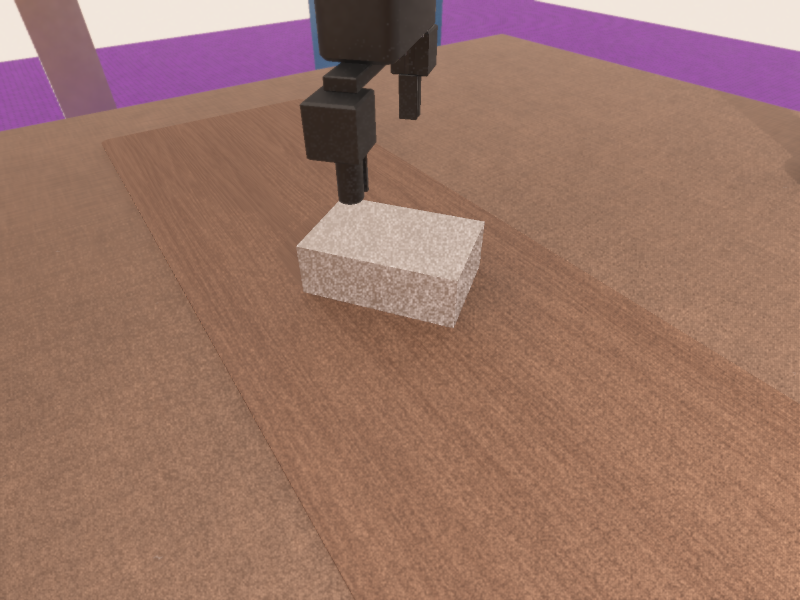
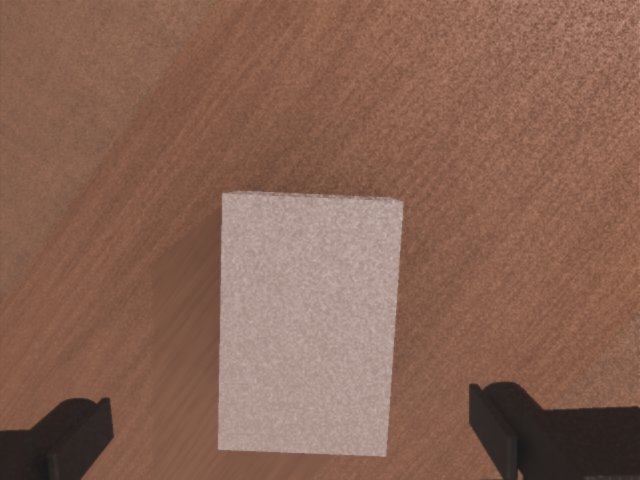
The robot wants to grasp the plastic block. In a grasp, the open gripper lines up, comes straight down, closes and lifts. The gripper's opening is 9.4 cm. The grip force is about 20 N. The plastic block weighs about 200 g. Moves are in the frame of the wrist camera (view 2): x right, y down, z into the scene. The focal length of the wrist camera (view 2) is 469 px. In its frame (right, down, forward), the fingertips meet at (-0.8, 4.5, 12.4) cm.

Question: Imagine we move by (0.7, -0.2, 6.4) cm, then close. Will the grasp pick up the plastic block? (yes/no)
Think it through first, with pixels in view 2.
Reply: Open fingertips: (200, 351) and (435, 342)
Their height above the table: 2.2 cm
Way in: clear.
The fingers overlap it by 1.2 cm from their tips.
Width at the pads: 6.4 cm
Once gripped, the pads press on it head-on.
Weight: about 200 g
Center of mass: (308, 316), 1.1 cm horizontally from the middle of where it's gripped
The pads can hold that.
Answer: yes
